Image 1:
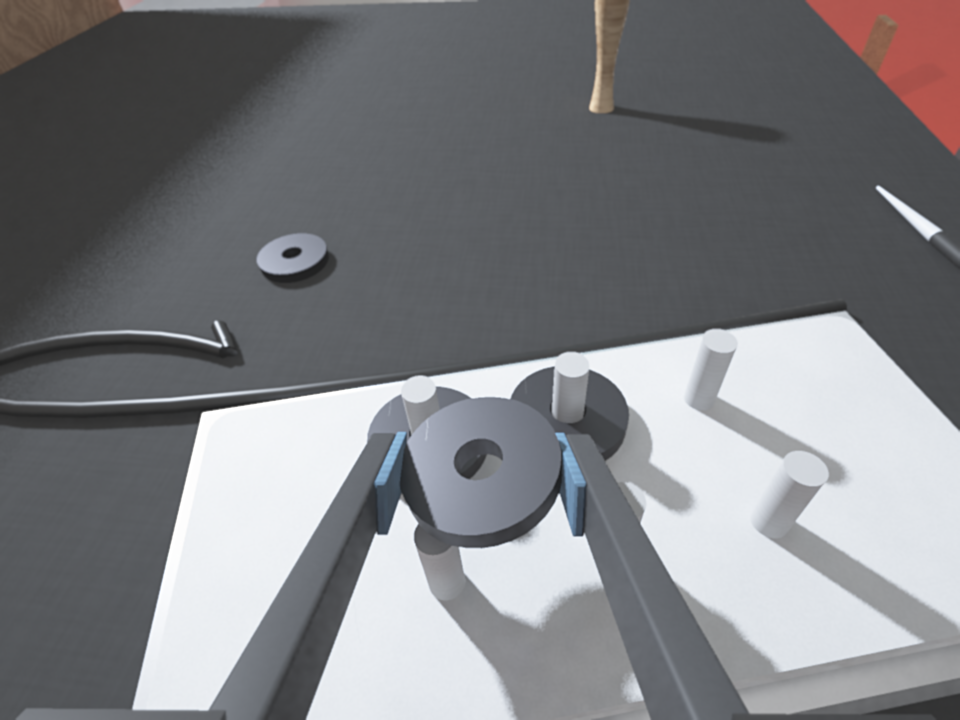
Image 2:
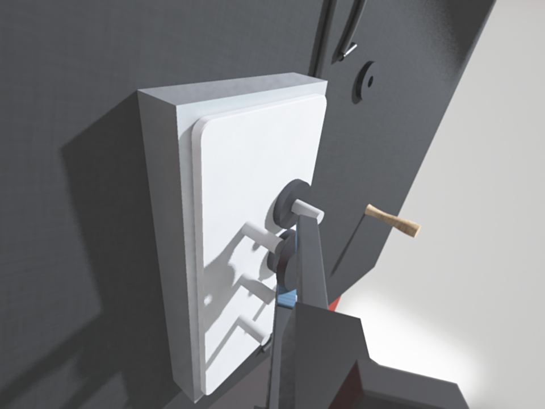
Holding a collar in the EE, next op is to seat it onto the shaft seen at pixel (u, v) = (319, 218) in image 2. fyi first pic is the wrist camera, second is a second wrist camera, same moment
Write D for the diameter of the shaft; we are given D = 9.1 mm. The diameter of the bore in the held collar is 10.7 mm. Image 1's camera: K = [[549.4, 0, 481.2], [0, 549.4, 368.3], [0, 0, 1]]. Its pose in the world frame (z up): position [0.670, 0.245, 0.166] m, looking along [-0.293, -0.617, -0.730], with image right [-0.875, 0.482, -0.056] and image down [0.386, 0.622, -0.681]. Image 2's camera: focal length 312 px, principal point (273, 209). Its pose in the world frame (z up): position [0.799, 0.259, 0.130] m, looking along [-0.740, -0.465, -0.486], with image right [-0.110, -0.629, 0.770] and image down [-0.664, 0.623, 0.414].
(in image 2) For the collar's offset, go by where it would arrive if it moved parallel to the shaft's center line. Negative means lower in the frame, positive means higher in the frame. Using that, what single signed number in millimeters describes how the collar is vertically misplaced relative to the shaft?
-29.6 mm
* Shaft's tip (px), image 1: (418, 388)
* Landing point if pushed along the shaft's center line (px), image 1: (483, 483)
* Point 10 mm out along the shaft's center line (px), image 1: (412, 362)
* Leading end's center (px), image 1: (483, 474)
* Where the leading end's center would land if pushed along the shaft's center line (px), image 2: (288, 255)
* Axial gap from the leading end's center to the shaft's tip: 3.7 mm
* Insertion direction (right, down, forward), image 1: [0.06, 0.68, 0.73]
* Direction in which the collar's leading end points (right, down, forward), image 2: [-0.80, -0.30, 0.51]
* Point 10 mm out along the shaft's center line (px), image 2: (333, 225)
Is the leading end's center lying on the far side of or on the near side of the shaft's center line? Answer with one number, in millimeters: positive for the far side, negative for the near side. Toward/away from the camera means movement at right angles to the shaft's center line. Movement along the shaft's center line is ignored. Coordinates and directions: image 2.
-16.1
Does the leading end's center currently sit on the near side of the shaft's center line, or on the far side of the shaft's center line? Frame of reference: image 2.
Near side
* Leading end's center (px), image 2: (292, 258)
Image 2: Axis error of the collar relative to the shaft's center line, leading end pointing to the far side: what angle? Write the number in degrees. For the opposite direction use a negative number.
+2
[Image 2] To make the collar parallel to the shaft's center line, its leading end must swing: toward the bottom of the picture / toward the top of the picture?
Up
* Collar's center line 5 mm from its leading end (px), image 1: (479, 461)
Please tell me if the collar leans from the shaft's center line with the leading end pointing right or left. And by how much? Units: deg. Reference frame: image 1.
7° right
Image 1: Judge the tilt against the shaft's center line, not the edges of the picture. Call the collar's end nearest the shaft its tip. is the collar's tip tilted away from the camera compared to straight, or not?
no
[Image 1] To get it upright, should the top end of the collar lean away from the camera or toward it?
toward
